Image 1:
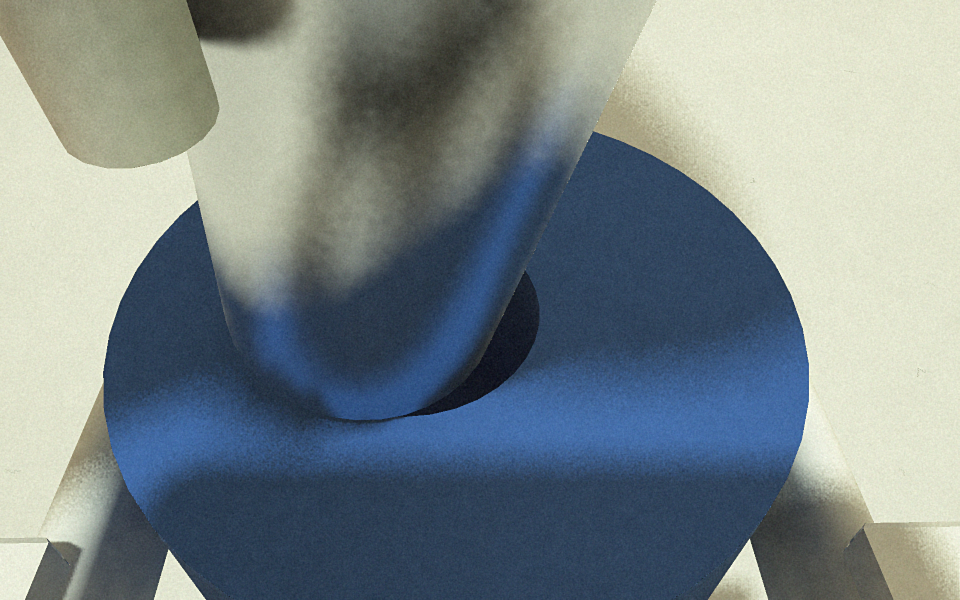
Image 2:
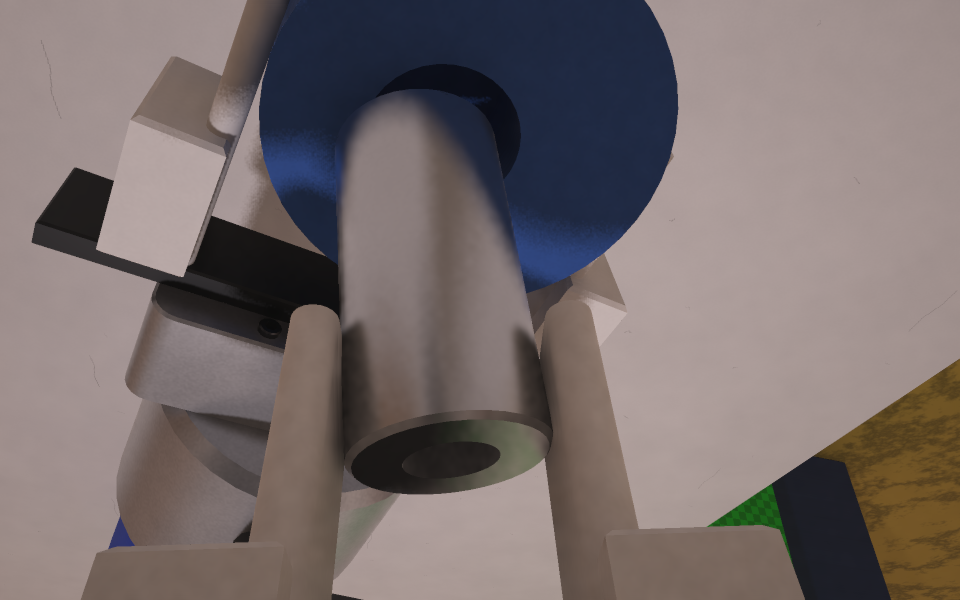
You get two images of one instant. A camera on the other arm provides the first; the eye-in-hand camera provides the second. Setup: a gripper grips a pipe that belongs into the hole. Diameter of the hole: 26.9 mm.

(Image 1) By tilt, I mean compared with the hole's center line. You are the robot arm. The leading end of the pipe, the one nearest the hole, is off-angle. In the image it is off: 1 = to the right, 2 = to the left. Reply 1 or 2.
2

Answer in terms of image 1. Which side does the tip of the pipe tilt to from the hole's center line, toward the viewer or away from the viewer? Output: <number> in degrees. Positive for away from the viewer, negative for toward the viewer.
15

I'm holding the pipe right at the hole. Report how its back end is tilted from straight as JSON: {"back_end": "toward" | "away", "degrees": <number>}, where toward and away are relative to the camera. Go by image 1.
{"back_end": "toward", "degrees": 15}

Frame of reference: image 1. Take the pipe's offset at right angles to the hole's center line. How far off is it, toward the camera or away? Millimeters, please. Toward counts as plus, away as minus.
+1 mm

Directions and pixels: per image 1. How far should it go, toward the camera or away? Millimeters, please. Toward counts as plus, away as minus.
-1 mm

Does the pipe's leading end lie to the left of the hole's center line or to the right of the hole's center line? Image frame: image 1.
Left

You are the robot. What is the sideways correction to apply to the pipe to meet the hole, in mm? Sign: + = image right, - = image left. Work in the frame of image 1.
+4 mm
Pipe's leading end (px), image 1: x=365, y=291
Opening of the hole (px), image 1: x=411, y=307
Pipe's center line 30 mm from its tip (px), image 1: x=394, y=55
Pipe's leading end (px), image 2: x=416, y=152
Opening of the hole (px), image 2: x=442, y=140
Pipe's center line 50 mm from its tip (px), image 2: x=448, y=435
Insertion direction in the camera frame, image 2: [-0.09, -0.65, 0.76]
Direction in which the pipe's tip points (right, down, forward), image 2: [-0.13, -0.83, 0.54]
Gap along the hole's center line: 4 mm
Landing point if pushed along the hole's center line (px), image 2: x=415, y=139
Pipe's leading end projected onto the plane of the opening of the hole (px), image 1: x=369, y=321

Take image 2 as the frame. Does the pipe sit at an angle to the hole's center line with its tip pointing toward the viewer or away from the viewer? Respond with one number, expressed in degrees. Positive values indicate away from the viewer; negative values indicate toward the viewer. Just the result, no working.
-17

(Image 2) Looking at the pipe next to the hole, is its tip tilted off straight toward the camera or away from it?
Its tip is tilted off toward the camera.
